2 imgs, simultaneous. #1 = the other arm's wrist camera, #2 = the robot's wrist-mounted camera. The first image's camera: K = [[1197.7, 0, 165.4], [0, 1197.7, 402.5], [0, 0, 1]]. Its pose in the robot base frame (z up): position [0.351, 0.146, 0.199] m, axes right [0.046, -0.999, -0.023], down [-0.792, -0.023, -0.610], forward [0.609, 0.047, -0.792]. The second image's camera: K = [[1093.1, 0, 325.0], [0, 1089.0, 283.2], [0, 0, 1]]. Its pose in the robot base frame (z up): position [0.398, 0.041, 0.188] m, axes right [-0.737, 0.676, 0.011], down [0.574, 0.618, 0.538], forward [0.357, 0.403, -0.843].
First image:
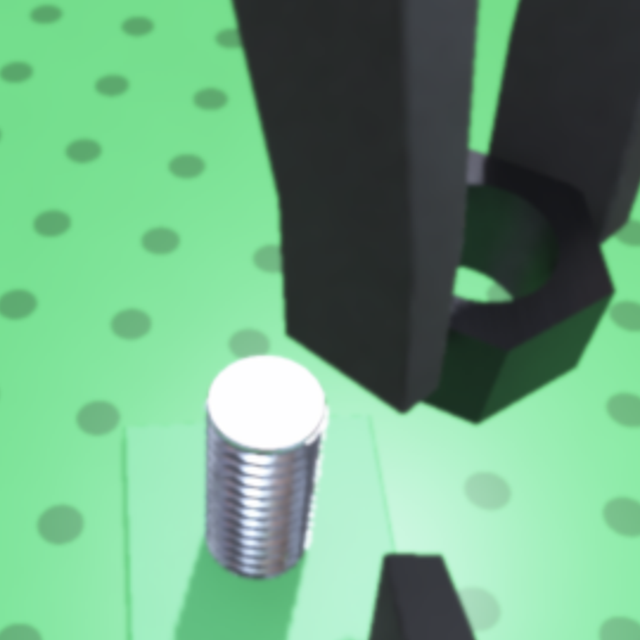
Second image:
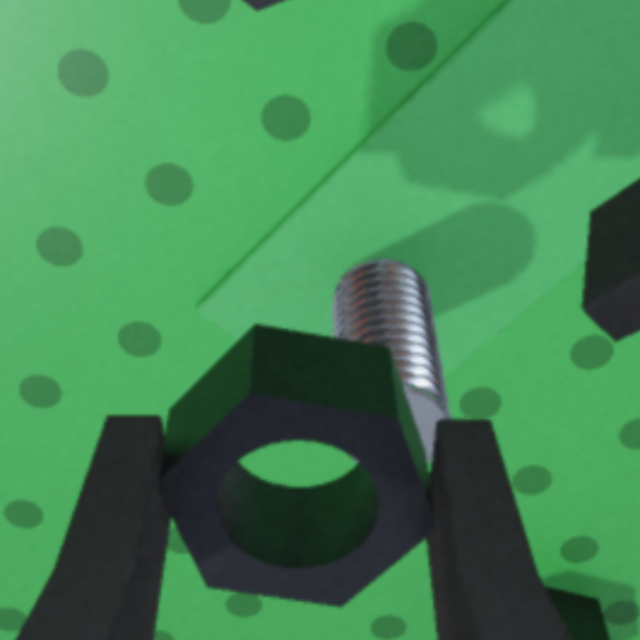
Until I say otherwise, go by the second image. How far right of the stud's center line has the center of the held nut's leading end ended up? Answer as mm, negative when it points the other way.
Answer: -14.6
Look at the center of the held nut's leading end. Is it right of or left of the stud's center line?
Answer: Left
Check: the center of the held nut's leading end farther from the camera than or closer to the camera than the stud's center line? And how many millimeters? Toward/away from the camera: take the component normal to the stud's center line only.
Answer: 21.1 mm closer
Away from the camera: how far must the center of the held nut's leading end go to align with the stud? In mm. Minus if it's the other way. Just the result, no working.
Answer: 21.1
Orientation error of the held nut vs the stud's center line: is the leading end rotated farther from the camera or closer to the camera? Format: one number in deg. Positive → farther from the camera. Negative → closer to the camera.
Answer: 4
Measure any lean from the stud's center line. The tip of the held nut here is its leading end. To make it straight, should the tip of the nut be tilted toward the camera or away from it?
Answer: The tip should be tilted 4° toward the camera.
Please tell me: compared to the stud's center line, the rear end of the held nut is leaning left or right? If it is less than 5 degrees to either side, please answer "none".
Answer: none
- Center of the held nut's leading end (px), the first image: [451, 320]
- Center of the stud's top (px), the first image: [266, 401]
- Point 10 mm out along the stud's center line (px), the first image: [269, 361]
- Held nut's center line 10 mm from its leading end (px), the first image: [467, 274]
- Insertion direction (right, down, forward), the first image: [0.02, 0.61, 0.79]
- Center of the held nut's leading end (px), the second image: [299, 428]
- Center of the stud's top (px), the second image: [394, 432]
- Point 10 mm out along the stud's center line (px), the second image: [398, 473]
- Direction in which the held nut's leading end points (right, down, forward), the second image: [-0.01, -0.48, 0.88]
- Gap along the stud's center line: 22.9 mm
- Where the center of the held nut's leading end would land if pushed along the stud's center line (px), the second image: [300, 335]
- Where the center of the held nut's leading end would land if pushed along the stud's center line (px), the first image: [427, 415]
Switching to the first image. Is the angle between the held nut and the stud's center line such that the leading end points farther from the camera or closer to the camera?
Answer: Farther
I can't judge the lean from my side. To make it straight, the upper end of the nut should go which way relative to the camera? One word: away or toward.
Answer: away
